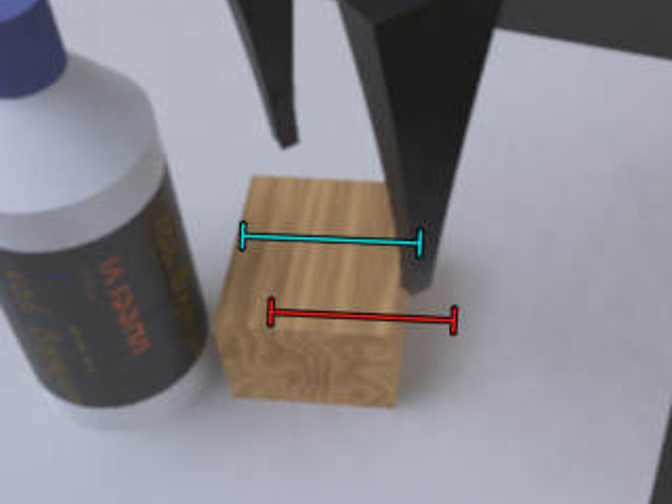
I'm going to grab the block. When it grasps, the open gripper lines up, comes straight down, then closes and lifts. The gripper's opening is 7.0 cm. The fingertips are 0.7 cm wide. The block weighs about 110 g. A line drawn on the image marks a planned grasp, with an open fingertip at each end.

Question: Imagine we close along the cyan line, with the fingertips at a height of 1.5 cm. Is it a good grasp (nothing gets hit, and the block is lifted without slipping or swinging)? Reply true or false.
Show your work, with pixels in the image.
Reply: Open fingertips: [242, 236] and [419, 243]
Way in: clear.
The fingers overlap it by 2.8 cm from their tips.
Width at the pads: 6.0 cm
Once gripped, the pads press on it head-on.
Weight: about 110 g
Center of mass: [322, 289], 3.1 cm horizontally from the middle of where it's gripped
The pads can hold that.
Answer: true
